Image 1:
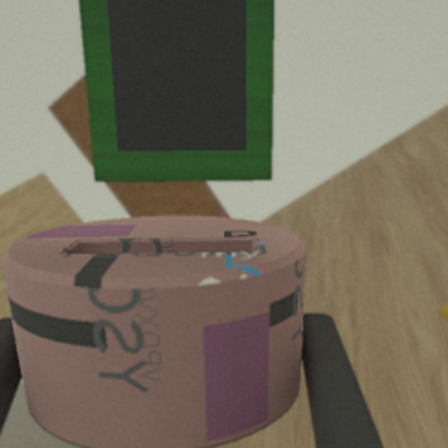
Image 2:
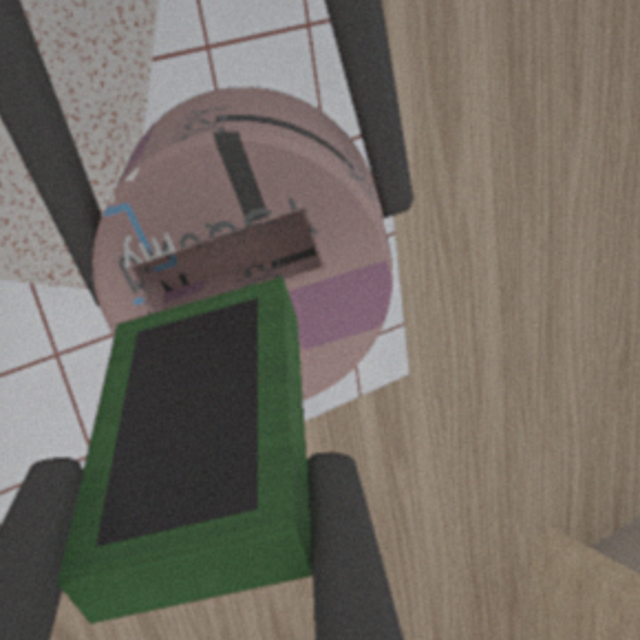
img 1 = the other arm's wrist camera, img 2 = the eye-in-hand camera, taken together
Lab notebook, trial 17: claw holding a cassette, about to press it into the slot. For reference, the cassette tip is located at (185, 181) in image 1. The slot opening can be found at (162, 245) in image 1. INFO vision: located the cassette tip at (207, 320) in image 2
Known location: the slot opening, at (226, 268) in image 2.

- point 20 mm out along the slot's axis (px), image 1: (155, 127)
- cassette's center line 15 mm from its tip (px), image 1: (182, 90)
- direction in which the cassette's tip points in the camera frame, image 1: [0.01, 0.95, 0.32]
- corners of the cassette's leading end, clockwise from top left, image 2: (116, 322), (283, 275), (298, 318), (138, 362)
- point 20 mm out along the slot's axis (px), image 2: (220, 321)
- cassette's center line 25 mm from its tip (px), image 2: (200, 408)
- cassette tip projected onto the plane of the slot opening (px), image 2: (211, 292)
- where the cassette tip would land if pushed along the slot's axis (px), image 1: (188, 240)
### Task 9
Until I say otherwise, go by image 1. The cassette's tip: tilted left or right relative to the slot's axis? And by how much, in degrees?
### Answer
1° left
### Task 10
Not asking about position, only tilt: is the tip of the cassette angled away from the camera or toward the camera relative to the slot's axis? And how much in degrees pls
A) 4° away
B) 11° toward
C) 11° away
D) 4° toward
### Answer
D
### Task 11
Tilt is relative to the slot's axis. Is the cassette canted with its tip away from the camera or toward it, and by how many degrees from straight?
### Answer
Tip toward the camera, 4°
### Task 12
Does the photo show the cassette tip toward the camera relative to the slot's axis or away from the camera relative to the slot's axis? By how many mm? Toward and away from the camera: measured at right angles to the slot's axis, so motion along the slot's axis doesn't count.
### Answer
3.1 mm away
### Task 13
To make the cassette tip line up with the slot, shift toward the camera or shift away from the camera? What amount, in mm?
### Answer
3.1 mm toward
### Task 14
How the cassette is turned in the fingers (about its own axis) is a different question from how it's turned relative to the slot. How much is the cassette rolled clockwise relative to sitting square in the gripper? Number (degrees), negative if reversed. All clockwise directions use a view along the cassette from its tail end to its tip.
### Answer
-16
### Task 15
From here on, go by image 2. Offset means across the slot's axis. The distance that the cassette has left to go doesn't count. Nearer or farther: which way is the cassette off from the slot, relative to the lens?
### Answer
Farther
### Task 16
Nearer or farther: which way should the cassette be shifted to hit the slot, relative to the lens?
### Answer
Nearer
